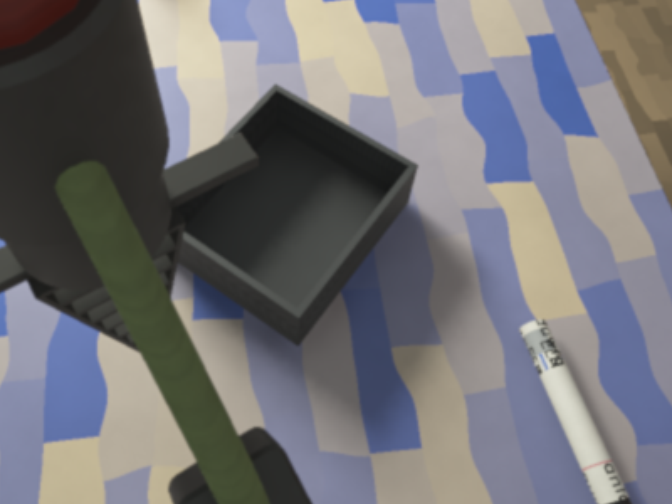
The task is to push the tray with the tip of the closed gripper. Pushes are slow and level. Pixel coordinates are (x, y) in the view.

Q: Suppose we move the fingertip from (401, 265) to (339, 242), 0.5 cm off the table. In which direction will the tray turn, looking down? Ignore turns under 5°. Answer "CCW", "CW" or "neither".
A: neither
